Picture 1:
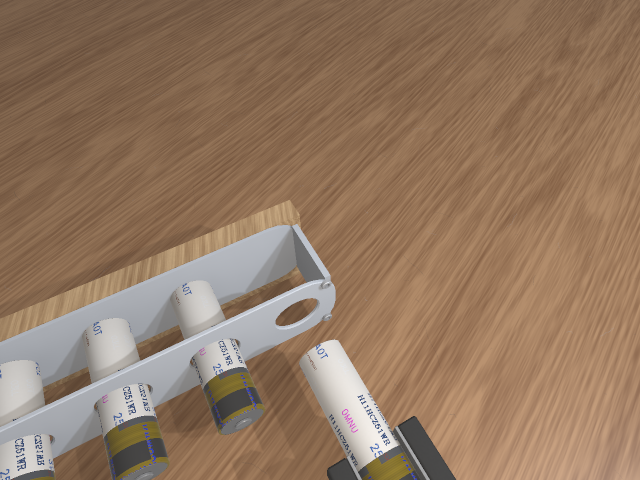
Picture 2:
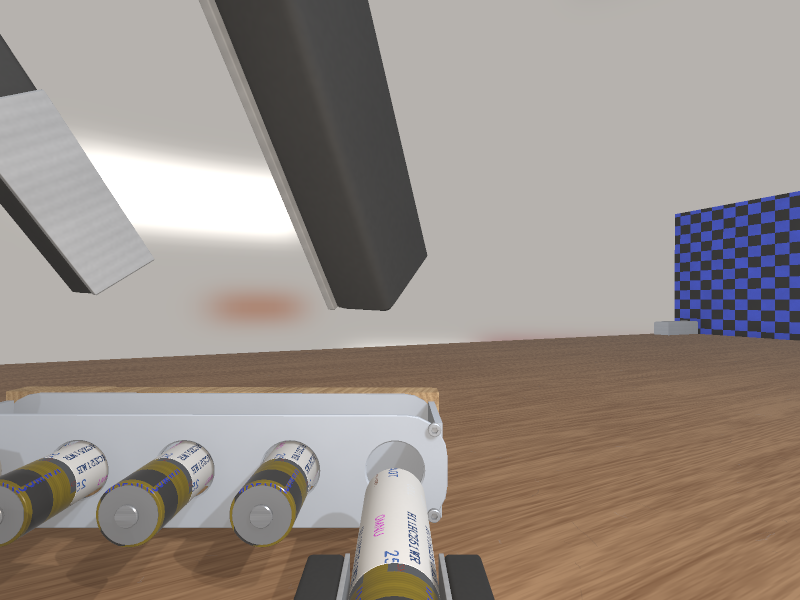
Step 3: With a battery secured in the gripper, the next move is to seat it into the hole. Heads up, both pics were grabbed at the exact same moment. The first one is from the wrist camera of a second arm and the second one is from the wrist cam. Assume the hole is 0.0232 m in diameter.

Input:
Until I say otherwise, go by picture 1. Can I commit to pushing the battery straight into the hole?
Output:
Yes. It's lined up and straight, so slide it straight in.
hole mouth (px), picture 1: [297, 314]
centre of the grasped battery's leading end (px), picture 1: [319, 352]
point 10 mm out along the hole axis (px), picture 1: [306, 331]
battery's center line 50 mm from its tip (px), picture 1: [378, 458]
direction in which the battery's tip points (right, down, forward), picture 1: [-0.47, -0.71, 0.53]
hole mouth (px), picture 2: [394, 470]
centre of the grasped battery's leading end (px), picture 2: [394, 497]
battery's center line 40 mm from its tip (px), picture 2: [394, 577]
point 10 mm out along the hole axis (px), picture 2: [394, 482]
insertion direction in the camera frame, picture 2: [-0.01, 0.00, 1.00]
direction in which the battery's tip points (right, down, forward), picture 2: [-0.01, 0.00, 1.00]
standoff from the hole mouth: 22.2 mm
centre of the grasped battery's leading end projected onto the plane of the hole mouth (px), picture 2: [394, 470]
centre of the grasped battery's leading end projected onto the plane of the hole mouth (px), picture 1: [297, 314]
